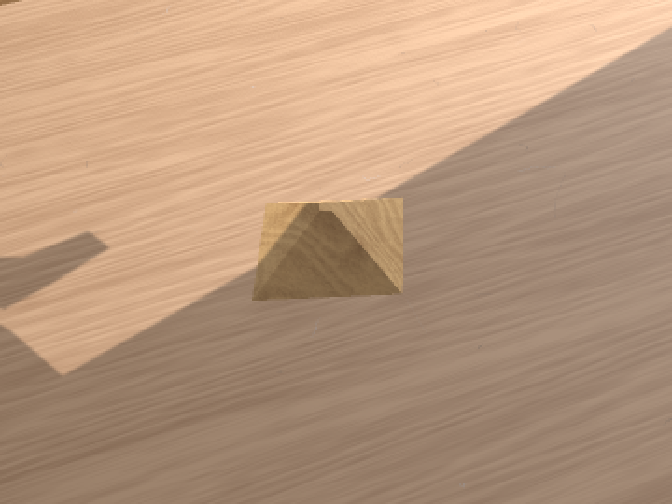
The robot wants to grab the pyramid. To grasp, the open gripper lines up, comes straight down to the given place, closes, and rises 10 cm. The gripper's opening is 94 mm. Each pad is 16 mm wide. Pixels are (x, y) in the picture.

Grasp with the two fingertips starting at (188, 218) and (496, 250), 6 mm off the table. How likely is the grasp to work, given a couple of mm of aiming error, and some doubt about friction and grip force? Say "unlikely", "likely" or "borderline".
unlikely
